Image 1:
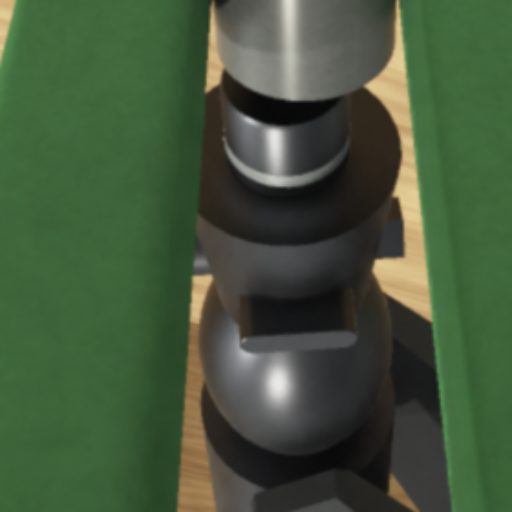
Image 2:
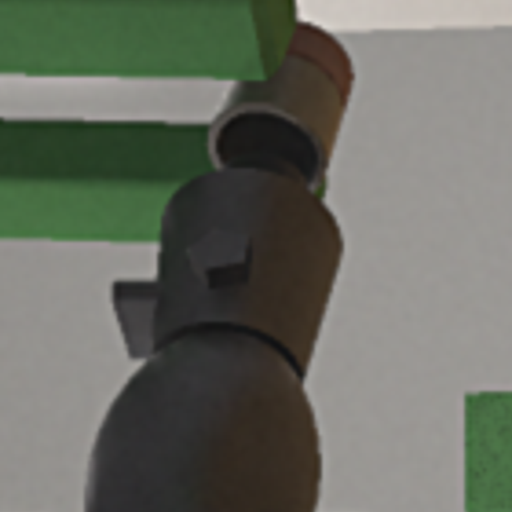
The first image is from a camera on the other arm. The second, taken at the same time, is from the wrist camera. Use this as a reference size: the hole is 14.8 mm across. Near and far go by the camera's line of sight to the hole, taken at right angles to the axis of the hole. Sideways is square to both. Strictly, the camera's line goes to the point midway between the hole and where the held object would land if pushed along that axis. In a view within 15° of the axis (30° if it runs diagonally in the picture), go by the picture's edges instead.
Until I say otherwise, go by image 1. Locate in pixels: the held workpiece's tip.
x=284, y=77
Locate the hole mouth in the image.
x=305, y=41
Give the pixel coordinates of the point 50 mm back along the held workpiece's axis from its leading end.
x=295, y=337
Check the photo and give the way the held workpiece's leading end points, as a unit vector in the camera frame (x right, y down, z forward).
[-0.01, -0.70, -0.71]
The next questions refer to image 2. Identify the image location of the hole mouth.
x=267, y=155
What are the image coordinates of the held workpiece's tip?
x=263, y=188
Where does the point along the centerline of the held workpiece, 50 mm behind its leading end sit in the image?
x=208, y=470
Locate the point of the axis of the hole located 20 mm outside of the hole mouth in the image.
x=233, y=247
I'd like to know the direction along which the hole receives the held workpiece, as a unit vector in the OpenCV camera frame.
[0.08, -0.73, 0.68]
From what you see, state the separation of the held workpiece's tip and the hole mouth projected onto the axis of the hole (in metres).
0.005 m
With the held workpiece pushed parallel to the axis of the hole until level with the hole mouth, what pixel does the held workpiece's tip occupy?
x=270, y=167
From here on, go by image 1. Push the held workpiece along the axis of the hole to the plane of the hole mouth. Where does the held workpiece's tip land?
x=283, y=41
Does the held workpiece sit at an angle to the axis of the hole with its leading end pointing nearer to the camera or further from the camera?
nearer
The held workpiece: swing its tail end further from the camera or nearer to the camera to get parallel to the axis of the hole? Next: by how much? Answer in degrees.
nearer, 6 deg
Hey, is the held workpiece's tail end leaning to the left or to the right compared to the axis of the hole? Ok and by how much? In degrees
0 deg
